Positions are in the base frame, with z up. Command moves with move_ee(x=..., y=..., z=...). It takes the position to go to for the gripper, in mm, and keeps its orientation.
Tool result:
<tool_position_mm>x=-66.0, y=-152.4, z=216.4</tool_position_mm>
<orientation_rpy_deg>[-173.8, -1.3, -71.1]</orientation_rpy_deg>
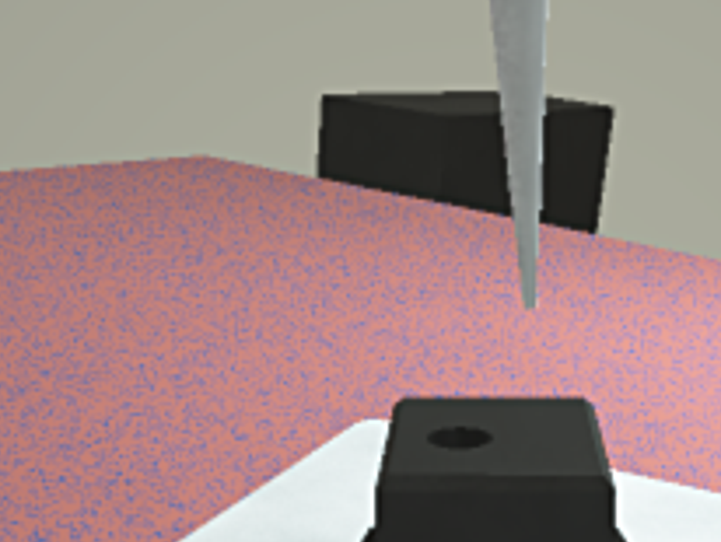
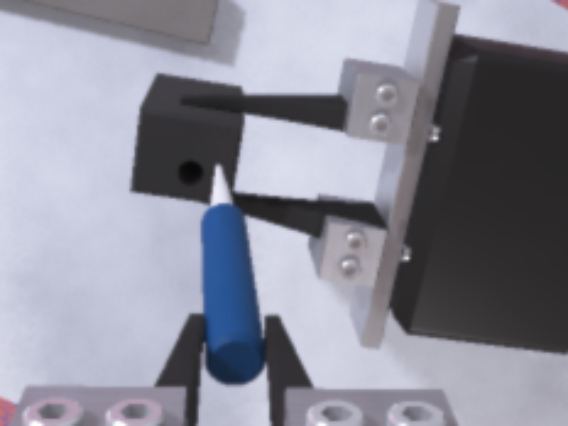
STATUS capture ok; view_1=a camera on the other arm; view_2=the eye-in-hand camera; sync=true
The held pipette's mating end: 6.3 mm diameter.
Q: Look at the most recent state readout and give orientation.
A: [-173.8, -1.3, -71.1]

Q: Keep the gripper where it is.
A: move_ee(x=-66.0, y=-152.4, z=216.4)
